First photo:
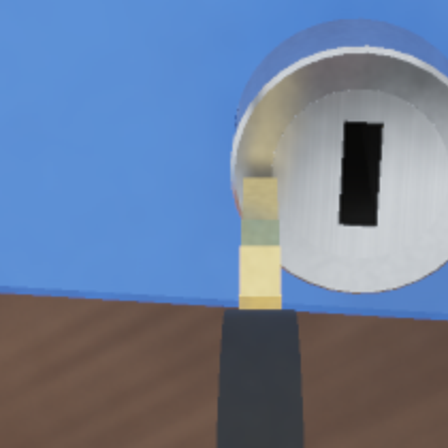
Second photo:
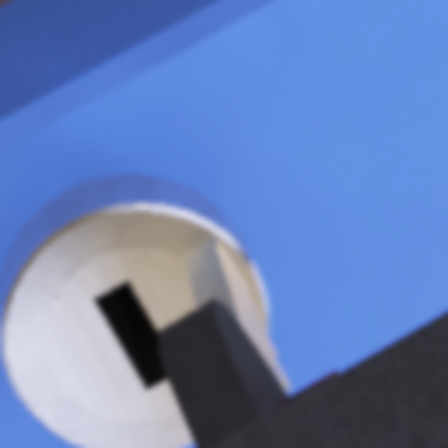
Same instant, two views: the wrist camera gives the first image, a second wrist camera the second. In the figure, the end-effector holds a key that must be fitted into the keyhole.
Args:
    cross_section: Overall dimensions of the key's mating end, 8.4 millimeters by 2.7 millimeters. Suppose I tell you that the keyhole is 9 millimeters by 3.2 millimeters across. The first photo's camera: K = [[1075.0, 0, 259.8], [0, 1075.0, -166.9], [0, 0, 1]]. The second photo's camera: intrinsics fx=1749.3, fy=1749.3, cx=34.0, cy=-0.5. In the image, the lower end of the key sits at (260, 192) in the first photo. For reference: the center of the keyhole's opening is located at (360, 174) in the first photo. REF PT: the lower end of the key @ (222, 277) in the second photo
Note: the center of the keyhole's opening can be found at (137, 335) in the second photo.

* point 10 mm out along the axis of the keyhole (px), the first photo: (369, 235)
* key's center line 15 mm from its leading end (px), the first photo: (260, 306)
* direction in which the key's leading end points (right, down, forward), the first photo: [0.00, -0.18, 0.98]
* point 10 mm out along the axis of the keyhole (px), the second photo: (152, 390)
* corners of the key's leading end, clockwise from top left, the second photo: (199, 273), (229, 255), (246, 282), (215, 299)
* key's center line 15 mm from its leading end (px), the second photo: (245, 352)
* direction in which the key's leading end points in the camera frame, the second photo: [0.00, -0.18, 0.98]
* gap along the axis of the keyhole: 0.14 cm
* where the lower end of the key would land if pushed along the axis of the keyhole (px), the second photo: (219, 271)
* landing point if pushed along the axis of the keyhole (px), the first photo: (260, 185)
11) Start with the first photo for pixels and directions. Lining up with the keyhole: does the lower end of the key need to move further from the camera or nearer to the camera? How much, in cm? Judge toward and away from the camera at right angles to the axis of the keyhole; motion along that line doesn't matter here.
0.07 cm nearer
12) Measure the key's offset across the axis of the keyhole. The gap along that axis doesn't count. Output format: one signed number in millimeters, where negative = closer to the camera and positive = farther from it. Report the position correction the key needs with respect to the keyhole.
-0.7
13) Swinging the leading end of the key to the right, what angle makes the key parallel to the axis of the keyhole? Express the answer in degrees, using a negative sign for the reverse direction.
2
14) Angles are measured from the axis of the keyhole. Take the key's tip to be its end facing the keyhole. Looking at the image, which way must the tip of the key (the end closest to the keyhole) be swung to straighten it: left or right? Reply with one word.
right
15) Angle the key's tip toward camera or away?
away
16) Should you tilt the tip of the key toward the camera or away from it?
away
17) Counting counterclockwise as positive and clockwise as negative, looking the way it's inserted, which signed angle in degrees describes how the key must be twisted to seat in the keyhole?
-3°
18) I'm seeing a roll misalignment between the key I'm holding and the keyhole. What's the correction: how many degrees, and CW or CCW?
3° CW
